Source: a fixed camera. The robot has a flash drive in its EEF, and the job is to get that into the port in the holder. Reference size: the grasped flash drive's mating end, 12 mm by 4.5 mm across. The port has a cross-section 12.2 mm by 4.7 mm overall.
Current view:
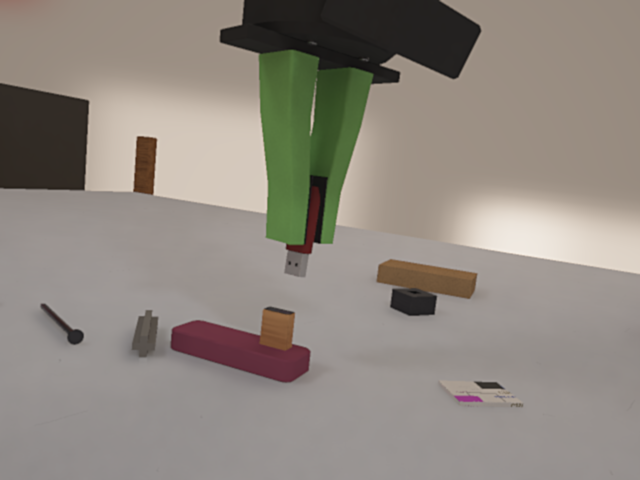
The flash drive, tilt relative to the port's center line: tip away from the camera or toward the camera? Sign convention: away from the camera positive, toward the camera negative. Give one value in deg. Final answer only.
-6
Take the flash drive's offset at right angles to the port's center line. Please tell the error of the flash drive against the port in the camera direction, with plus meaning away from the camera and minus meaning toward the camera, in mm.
+11.4 mm
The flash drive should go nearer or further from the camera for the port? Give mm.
Nearer, 11.4 mm.
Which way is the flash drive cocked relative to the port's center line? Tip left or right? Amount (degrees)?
left, 3°
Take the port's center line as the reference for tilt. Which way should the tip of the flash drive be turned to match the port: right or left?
Right
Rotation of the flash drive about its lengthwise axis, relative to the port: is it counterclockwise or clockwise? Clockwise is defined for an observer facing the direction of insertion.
clockwise
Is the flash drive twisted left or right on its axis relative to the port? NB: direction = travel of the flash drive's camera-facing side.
left
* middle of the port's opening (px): [279, 310]
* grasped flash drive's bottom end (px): [294, 275]
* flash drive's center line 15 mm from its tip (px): [299, 246]
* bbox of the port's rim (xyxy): [265, 307, 292, 314]
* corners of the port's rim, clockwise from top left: [265, 308], [270, 307], [292, 312], [287, 314]
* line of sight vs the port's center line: 75°
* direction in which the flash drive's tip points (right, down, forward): [-0.16, 0.99, 0.03]
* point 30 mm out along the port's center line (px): [285, 250]
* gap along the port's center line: 15.9 mm
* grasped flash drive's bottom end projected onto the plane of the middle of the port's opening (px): [291, 305]
